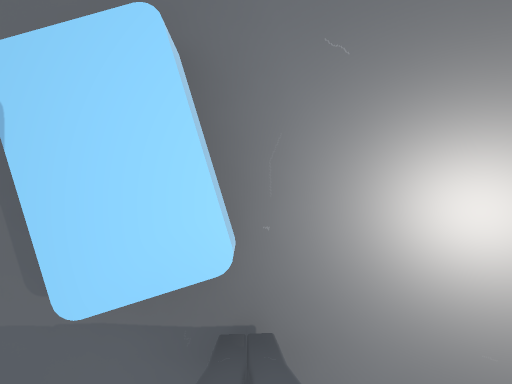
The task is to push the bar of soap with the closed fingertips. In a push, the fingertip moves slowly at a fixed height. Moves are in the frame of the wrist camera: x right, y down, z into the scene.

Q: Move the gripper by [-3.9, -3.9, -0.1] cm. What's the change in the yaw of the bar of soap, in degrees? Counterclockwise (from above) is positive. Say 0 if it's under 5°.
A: -16

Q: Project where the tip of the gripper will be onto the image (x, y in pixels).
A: [134, 251]
